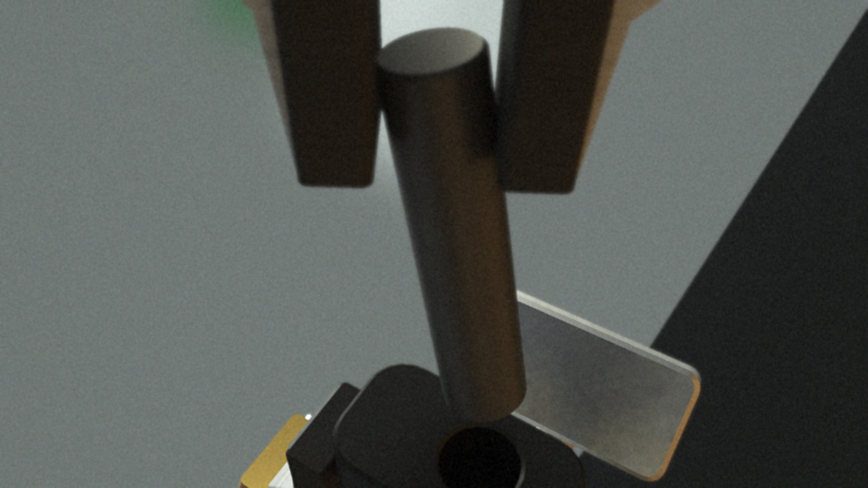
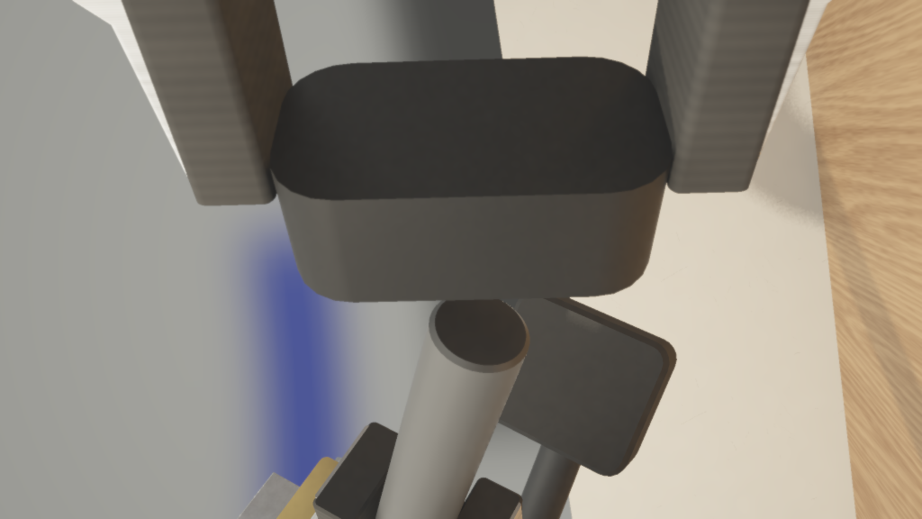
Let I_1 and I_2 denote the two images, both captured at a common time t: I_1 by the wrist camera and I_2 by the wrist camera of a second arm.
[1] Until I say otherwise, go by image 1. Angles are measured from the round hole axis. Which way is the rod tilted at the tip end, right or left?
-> Right
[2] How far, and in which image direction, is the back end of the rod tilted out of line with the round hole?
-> 11° to the left
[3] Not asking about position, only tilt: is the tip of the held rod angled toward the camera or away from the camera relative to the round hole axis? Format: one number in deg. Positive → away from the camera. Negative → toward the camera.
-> -8
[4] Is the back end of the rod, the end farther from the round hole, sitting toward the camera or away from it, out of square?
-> Away from it
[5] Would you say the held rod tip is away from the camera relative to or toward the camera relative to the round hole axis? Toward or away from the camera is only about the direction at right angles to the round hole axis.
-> away
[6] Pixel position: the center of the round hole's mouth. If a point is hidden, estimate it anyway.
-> [480, 462]
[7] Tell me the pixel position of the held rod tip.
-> [485, 390]
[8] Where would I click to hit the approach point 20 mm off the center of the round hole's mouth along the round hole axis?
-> [489, 399]
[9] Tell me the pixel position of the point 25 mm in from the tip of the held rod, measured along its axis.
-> [466, 273]
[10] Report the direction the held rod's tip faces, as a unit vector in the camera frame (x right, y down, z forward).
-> [0.15, 0.78, 0.61]
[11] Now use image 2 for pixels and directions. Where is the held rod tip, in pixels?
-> [480, 327]
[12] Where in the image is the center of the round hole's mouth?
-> [504, 232]
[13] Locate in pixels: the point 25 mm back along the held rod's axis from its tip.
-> [444, 433]
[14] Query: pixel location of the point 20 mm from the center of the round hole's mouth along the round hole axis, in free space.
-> [502, 330]
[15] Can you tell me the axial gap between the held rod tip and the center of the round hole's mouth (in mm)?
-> 11 mm
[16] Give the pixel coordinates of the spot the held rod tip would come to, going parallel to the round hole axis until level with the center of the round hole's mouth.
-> [479, 269]
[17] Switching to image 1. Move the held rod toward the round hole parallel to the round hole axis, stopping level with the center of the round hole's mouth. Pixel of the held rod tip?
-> [480, 425]
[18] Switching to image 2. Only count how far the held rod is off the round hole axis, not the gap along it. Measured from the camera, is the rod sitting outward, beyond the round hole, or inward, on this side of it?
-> Inward
